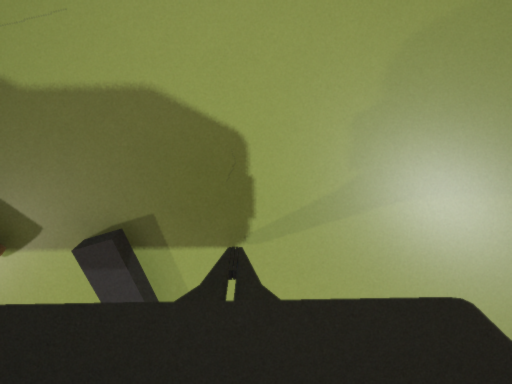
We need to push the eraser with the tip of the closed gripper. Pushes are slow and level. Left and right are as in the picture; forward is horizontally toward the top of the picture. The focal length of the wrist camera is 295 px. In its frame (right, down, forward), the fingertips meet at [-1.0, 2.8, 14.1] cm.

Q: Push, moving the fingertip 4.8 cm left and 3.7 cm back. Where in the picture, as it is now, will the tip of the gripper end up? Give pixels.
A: [144, 313]

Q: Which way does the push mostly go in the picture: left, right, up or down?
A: left

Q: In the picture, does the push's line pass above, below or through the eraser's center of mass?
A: Below it

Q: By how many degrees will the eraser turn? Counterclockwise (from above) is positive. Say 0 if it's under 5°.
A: -22
